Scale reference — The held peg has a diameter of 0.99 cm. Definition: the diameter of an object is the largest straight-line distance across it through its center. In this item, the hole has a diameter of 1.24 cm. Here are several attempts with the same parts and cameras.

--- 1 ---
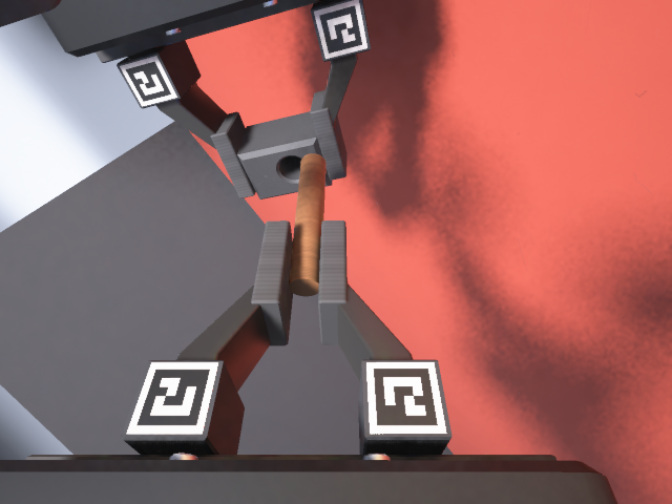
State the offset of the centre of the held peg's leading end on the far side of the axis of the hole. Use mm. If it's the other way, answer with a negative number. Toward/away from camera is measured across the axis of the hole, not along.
-11.4

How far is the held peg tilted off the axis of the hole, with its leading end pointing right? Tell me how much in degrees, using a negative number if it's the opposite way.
0

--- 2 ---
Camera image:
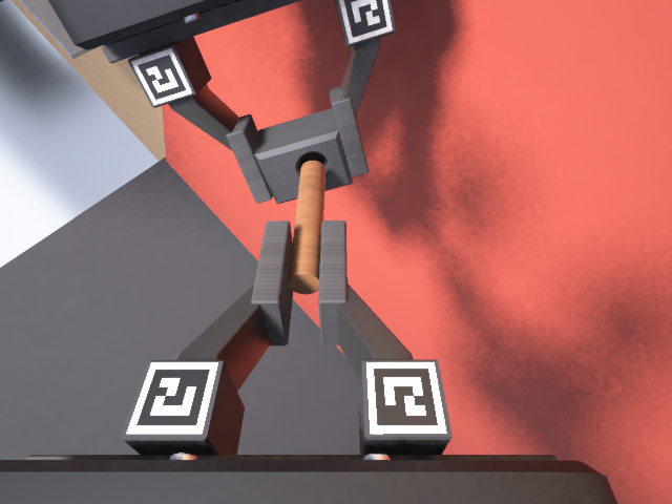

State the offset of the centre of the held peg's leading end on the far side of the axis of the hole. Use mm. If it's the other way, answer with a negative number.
-0.5

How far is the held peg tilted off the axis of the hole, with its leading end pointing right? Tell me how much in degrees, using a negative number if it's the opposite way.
+5

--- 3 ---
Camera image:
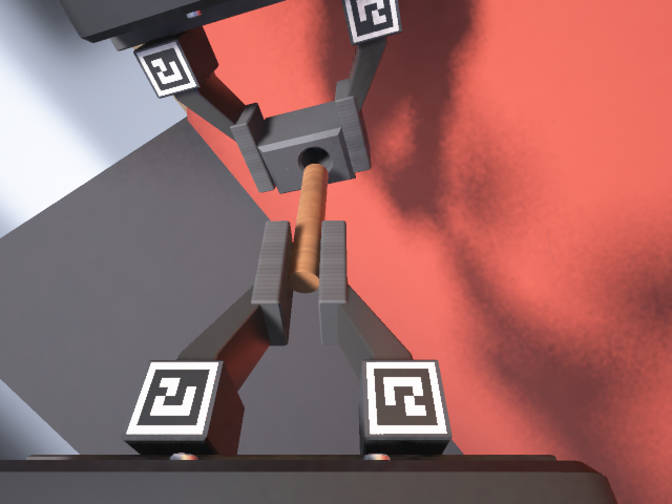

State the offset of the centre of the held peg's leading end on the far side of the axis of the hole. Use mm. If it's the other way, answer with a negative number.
+1.8

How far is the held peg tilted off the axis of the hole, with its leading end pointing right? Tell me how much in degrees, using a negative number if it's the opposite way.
+1

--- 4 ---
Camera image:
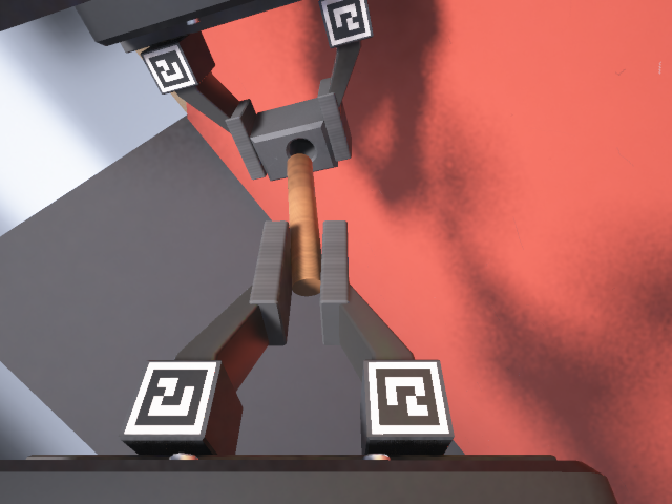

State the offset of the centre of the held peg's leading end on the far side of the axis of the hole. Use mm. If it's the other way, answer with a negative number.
-11.8

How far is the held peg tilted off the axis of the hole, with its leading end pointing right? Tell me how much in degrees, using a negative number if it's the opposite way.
-7

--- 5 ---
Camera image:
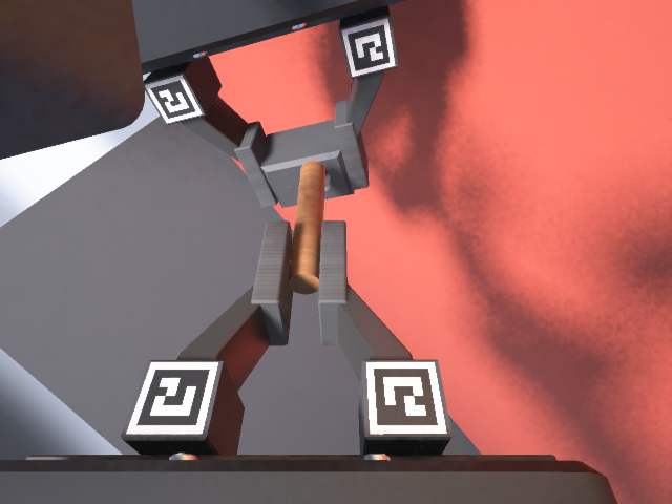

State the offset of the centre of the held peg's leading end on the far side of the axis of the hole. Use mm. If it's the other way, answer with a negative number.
-10.7

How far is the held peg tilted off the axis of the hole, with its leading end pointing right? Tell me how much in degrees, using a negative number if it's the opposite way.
+1

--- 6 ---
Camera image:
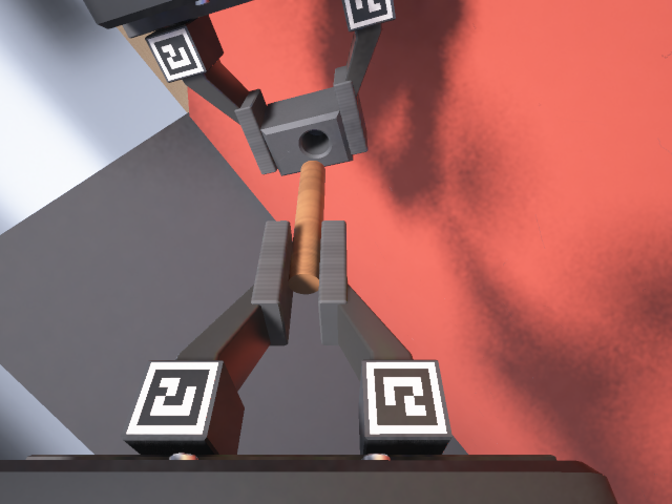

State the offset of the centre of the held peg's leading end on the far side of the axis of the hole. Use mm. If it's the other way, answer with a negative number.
0.0

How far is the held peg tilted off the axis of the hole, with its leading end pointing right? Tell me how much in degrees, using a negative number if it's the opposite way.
0

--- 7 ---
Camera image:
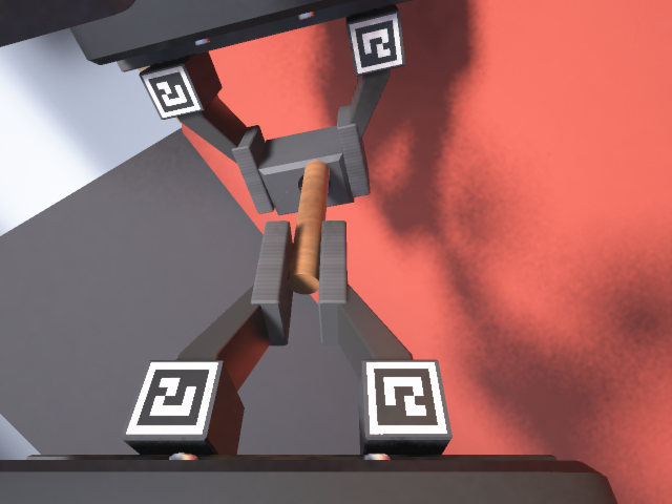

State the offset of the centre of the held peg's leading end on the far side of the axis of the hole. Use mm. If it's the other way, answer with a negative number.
-7.7

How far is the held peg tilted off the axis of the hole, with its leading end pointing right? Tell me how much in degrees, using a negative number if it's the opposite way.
+2

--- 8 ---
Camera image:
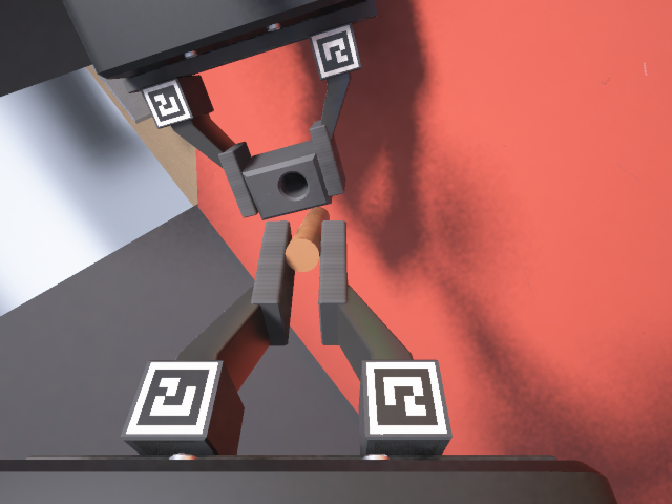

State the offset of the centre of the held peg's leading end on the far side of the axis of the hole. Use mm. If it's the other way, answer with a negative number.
+5.1

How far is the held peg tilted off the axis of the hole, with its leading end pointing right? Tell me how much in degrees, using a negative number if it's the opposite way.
+5
